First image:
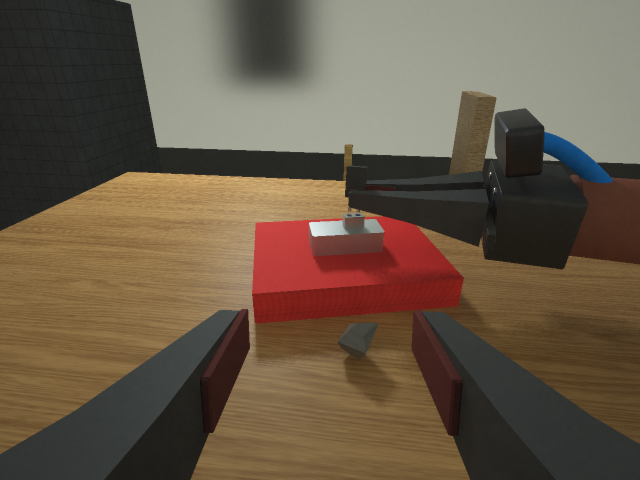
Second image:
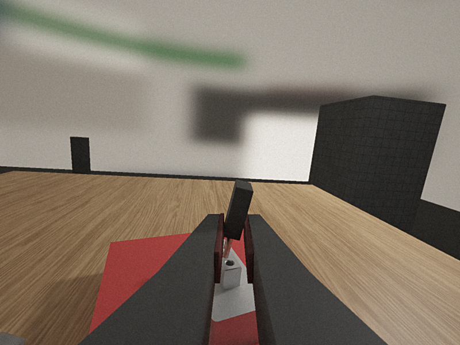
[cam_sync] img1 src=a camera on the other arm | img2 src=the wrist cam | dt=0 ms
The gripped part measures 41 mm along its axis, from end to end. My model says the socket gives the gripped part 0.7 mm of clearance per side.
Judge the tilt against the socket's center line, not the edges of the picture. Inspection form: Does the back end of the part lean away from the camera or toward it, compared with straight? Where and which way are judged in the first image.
The back end leans 9° away from the camera.
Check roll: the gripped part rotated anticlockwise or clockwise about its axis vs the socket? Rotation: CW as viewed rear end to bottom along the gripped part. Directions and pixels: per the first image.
Clockwise
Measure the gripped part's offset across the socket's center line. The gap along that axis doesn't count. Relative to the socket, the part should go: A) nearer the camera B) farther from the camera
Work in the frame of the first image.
B
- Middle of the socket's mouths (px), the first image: (353, 215)
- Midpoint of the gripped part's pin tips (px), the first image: (354, 211)
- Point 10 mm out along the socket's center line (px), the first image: (354, 204)
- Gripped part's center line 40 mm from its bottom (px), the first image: (357, 167)
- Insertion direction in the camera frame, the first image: [-0.01, 0.90, 0.43]
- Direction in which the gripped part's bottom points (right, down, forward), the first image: [-0.05, 0.96, 0.29]
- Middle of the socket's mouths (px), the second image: (226, 258)
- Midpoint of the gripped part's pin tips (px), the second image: (225, 252)
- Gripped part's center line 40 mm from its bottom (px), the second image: (243, 186)
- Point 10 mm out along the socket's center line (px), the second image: (228, 242)
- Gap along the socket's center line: 0.0039 m
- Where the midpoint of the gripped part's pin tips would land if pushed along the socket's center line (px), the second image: (225, 258)
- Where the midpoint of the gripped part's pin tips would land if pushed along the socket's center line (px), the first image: (353, 215)
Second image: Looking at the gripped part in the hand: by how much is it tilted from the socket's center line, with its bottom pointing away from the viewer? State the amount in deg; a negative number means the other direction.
0
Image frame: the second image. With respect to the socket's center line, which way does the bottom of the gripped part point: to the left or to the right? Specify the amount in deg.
Left, 9°
